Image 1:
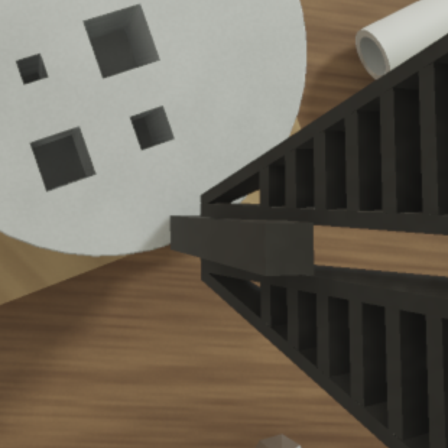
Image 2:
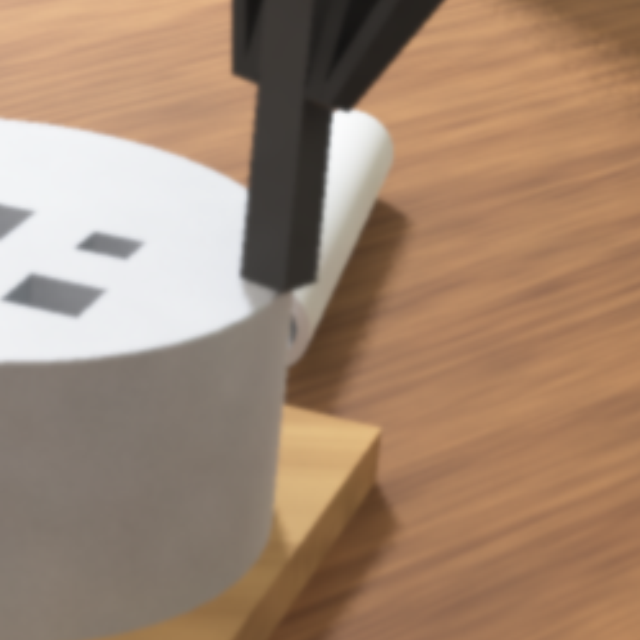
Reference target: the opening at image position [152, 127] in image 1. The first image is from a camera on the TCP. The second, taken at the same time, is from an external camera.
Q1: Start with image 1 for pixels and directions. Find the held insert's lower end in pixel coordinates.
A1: (186, 232)

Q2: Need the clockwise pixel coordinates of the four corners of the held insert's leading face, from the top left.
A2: (170, 215), (202, 214), (202, 248), (170, 249)

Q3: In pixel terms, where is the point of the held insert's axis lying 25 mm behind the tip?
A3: (217, 237)

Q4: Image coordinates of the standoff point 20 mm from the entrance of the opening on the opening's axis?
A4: (168, 120)

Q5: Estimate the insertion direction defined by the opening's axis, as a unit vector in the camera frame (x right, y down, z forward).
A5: [-0.23, 0.10, 0.97]

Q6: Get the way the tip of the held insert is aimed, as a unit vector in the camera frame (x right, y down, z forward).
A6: [-0.26, 0.11, 0.96]

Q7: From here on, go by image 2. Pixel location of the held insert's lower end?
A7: (277, 280)

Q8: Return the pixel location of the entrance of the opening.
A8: (110, 245)

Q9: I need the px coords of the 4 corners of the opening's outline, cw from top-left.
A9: (72, 248), (93, 230), (147, 241), (126, 260)

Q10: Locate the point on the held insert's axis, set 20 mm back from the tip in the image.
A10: (292, 132)

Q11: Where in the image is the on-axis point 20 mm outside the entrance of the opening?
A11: (119, 103)

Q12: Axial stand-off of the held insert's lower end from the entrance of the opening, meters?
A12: 0.0003 m

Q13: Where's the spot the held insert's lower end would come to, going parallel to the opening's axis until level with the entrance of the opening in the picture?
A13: (277, 282)

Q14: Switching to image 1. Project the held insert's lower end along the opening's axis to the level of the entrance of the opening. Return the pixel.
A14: (186, 232)

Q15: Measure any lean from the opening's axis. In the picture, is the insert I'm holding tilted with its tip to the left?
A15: Yes

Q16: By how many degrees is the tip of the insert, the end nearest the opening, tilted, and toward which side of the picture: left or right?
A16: 2° to the left

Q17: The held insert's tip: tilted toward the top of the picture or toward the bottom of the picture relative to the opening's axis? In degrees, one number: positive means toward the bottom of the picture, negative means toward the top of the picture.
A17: 1

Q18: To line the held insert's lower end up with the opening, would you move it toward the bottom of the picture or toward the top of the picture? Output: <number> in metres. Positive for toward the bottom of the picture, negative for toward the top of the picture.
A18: -0.0219

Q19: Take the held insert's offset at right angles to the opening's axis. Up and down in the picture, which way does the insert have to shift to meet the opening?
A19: Up

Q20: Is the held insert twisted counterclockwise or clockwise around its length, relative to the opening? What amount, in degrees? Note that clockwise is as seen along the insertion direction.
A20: 19° clockwise

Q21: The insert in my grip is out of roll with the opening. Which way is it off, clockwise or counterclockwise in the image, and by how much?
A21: Clockwise, by 19°.

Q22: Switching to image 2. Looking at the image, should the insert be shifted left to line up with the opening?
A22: Yes

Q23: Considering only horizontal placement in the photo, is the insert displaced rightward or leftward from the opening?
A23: It's displaced rightward.
